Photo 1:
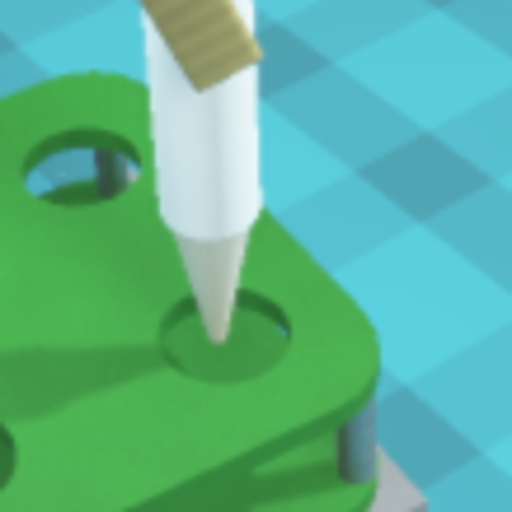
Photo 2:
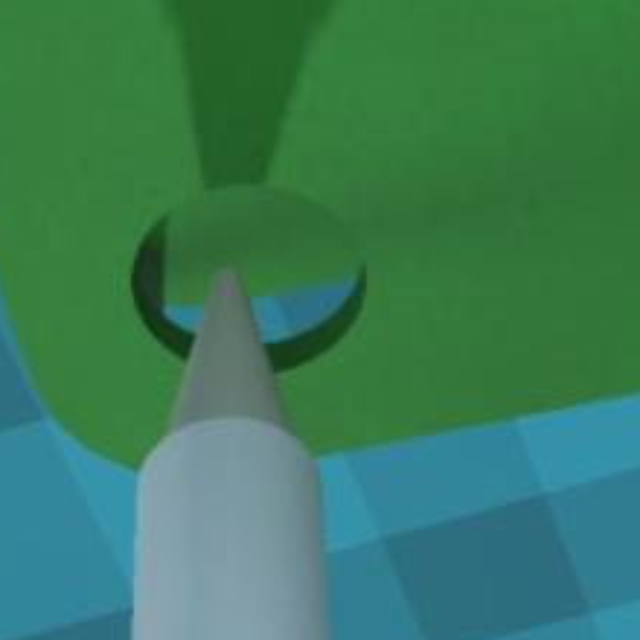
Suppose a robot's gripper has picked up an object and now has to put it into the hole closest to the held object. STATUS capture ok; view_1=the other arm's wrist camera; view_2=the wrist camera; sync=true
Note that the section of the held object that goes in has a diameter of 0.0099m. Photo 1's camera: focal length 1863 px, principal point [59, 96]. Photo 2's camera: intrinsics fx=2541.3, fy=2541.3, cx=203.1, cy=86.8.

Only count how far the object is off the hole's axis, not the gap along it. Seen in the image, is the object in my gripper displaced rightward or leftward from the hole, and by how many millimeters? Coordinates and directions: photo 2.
Leftward, 1.5 mm
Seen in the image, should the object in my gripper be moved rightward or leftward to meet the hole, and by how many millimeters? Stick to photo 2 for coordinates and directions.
Rightward, 1.5 mm
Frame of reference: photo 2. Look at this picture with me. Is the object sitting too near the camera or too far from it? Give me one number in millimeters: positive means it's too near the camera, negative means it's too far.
+1.3 mm
